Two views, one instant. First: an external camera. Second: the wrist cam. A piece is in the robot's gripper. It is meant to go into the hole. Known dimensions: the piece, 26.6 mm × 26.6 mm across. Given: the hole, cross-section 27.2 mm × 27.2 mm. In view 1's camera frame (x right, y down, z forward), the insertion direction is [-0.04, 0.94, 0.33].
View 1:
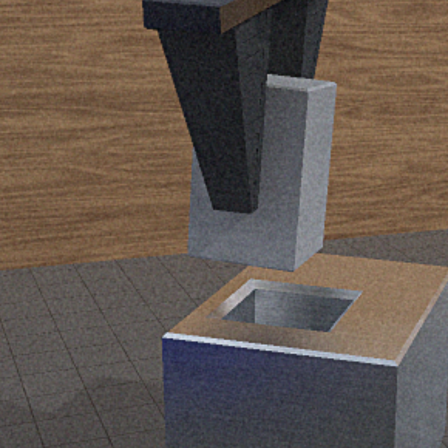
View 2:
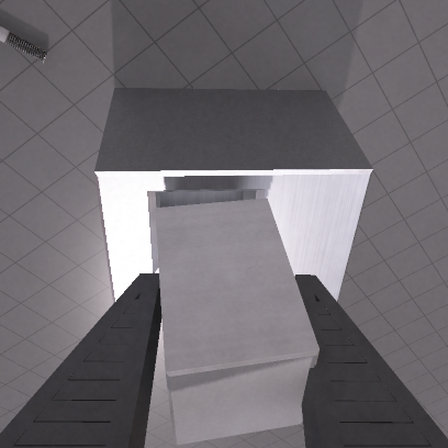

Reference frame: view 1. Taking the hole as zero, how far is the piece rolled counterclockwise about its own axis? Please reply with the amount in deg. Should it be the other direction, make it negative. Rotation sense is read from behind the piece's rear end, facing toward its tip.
2

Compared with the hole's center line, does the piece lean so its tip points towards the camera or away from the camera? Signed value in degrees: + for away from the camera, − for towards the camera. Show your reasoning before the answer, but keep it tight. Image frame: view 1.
Tip at (257, 253)
30 mm back along its center line: (265, 133)
If it were straight, that would be at (256, 134)
The difference has a component of 1.2 px away from the camera
At about 0.78 px/mm, that's 1.2 / 0.78 = 1.5 mm
Its rear end leans asin(1.5 / 30) = 3° that way, so its tip points towards the camera
Answer: -3

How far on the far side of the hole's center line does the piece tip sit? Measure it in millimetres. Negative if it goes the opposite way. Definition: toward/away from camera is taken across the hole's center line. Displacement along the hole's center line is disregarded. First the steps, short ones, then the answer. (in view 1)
View 1: tip at (257, 253), hole at (287, 303)
View 2: tip at (212, 241), hole at (206, 234)
Let g be the gap along the axis, d the offset away from view 1's camera, and s the offset to the right in view 1
s ≈ -7.5 mm
In view 1 it looks 12.7 mm out along the axis: 0.94 g + 0.34 d + 0.01 s = 12.7
In view 2 it looks 1.4 mm across the axis (right is positive): 0.97 d + 0.25 s = 1.4
Solving: g = 12.4 mm, d = 3.4 mm
Answer: 3.4

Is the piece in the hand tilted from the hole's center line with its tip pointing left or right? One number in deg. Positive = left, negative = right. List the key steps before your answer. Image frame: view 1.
Tip at (257, 253)
30 mm back along its center line: (265, 133)
If it were straight, that would be at (256, 134)
The difference has a component of 8.9 px right
At about 4.17 px/mm, that's 8.9 / 4.17 = 2.1 mm
Its rear end leans asin(2.1 / 30) = 4° that way, so its tip points left
Answer: 4

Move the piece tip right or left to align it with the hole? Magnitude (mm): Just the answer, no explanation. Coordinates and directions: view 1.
7.5 mm right
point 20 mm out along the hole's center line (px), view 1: (287, 227)
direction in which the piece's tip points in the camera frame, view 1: [-0.11, 0.96, 0.27]
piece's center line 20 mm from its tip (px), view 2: (223, 304)
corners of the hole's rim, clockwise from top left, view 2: (155, 196), (257, 194), (250, 267), (159, 270)
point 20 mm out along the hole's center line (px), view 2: (210, 286)
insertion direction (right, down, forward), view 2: [-0.12, -0.60, 0.79]
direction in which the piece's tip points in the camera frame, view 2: [-0.18, -0.63, 0.75]
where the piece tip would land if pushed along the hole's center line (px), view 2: (209, 211)
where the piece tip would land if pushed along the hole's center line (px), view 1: (257, 299)
